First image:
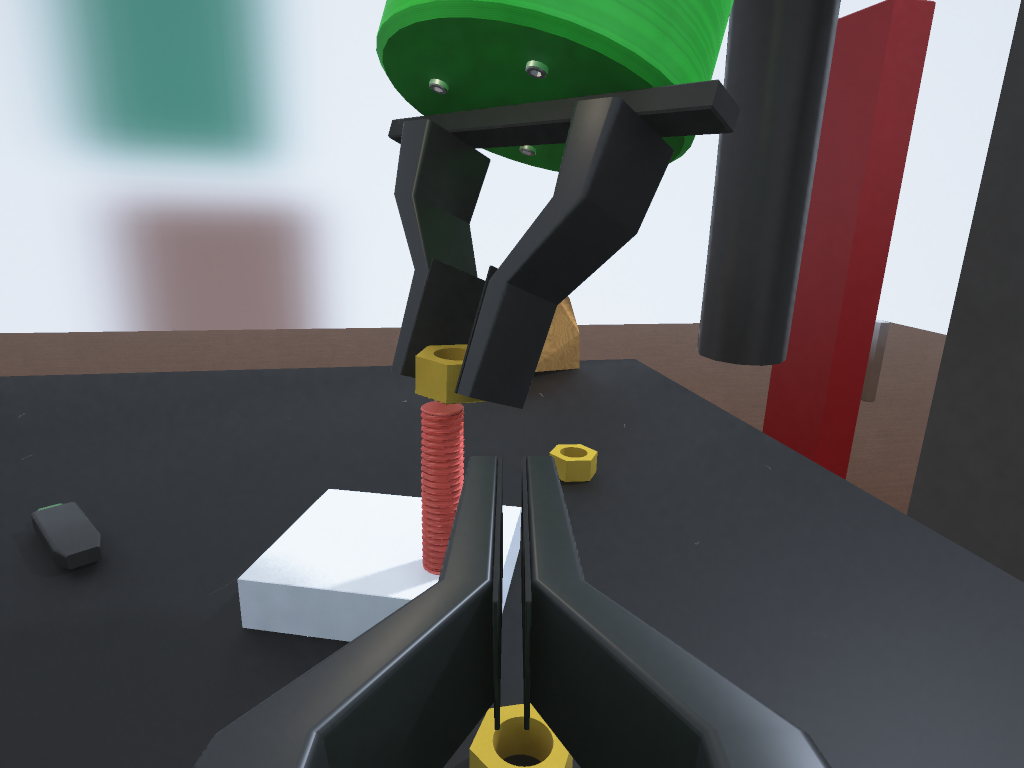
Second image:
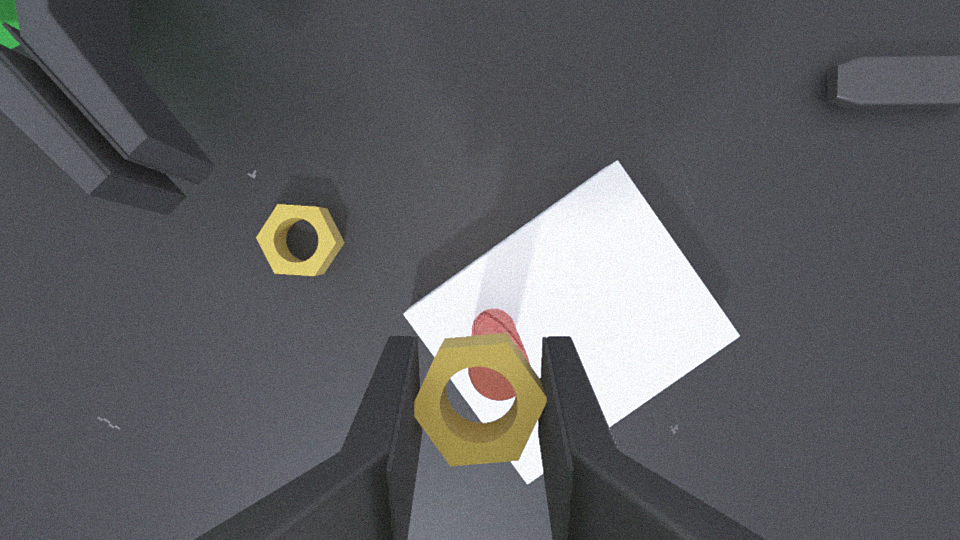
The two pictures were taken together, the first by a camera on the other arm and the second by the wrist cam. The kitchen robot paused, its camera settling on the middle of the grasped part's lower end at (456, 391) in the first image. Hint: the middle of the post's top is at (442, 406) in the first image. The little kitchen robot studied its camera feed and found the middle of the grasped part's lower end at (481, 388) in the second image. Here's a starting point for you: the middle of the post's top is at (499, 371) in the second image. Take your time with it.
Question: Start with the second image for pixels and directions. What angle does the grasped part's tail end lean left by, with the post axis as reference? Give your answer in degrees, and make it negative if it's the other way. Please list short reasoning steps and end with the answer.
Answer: Leading end at (481, 388)
10 mm back along its center line: (478, 404)
If it were straight, that would be at (481, 404)
The difference has a component of 2.5 px left
At about 6.22 px/mm, that's 2.5 / 6.22 = 0.4 mm
Its tail end leans asin(0.4 / 10) = 2° that way, so its leading end points right
=> +2
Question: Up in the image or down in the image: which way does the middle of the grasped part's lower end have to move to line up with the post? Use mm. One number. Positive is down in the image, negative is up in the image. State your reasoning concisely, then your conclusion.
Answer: Leading end at (481, 388), post at (499, 371)
Gap along the axis ≈ 4.6 mm
Pushed straight on, it lands at (481, 381)
Its miss has a component of 10.6 px down in the image
Scale that way ≈ 5.3 px/mm
Offset = 10.6 / 5.3 = 2.0 mm
=> -2.0
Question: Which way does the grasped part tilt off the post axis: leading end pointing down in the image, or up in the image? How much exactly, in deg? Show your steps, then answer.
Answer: Leading end at (481, 388)
10 mm back along its center line: (478, 404)
If it were straight, that would be at (481, 404)
The difference has a component of 0.0 px down in the image
At about 6.12 px/mm, that's 0.0 / 6.12 = 0.0 mm
Its tail end leans asin(0.0 / 10) = 0° that way
=> 0°
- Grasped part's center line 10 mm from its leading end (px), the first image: (457, 354)
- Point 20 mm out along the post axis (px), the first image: (442, 333)
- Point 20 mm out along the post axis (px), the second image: (504, 402)
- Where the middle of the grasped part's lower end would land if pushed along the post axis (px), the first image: (456, 408)
